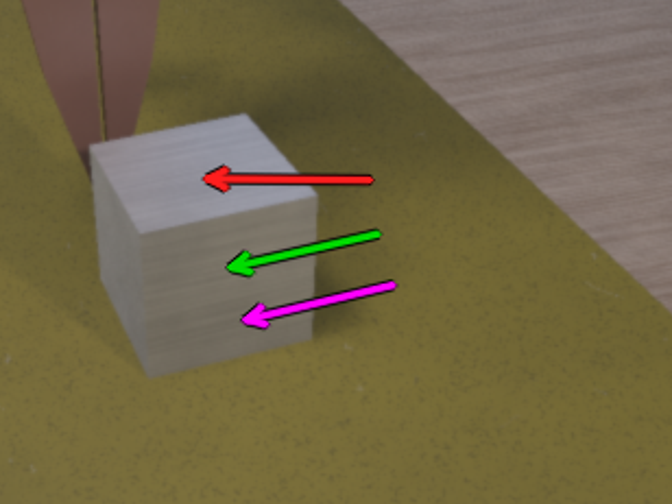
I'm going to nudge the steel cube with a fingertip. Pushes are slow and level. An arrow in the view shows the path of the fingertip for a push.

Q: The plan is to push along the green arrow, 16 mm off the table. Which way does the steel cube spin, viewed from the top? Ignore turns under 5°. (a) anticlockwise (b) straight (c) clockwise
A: b
